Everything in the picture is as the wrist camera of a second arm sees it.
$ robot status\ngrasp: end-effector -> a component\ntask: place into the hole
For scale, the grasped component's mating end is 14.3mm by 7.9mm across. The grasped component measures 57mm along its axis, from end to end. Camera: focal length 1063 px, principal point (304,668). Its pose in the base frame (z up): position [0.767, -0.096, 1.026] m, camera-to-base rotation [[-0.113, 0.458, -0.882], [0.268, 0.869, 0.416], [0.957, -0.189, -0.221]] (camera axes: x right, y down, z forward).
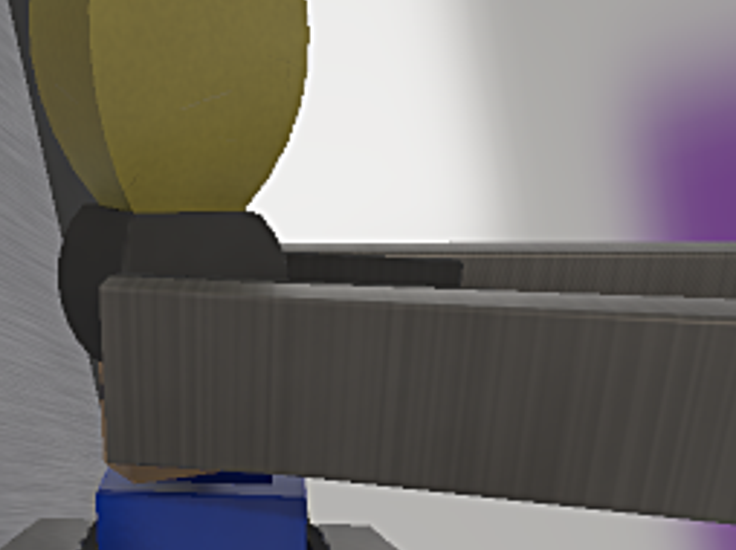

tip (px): (175,467)
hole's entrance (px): (206,470)
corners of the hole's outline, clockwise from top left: (144,457), (272,461), (272,485), (135,480)
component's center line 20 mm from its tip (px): (172,284)
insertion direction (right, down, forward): [-0.04, 0.88, 0.46]
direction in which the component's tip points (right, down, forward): [-0.04, 0.88, 0.46]
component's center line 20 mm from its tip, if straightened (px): (172,284)
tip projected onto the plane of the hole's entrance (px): (175,482)
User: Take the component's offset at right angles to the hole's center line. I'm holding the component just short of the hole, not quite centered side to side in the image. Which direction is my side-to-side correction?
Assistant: Rightward.
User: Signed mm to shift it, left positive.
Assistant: -3.6 mm
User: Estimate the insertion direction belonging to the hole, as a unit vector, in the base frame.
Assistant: [0.00, 0.95, -0.31]
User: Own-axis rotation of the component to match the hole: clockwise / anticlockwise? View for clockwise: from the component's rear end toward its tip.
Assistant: clockwise
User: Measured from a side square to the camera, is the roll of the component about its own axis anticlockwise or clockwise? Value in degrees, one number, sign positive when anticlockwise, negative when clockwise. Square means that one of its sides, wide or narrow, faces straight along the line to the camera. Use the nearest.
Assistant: 26
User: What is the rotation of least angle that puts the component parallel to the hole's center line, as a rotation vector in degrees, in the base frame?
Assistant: [0, 0, 0]
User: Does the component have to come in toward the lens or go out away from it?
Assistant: out
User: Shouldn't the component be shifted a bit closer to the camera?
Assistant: No
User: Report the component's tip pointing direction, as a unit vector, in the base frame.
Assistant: [0.00, 0.95, -0.31]
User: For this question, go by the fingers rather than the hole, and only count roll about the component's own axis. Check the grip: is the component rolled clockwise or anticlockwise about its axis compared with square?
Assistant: anticlockwise
